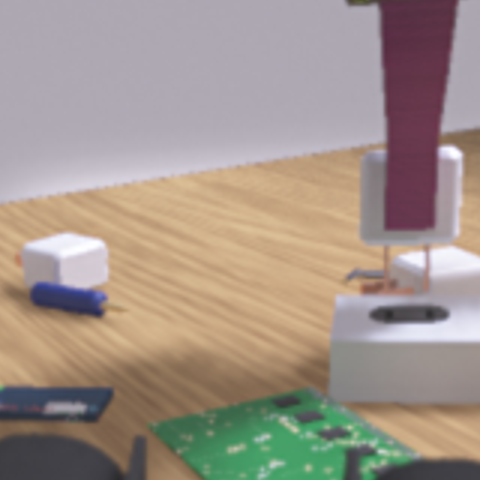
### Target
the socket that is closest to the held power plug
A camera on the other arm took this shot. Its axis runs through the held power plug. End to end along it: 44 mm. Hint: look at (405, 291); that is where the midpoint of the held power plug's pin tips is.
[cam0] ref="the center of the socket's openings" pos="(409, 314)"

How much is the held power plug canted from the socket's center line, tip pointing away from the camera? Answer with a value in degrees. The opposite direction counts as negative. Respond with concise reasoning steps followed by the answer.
If it were straight, the held power plug would be seen about 73° from end-on
It's seen about 80° from end-on
Its upper end leans 80 - 73 = 7° away from the camera, so its tip points toward the camera
Final answer: -7
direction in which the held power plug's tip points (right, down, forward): [0.05, 0.94, 0.33]
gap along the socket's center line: 7.6 mm
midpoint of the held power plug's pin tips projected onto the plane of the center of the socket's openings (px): (404, 314)
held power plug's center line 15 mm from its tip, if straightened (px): (407, 245)
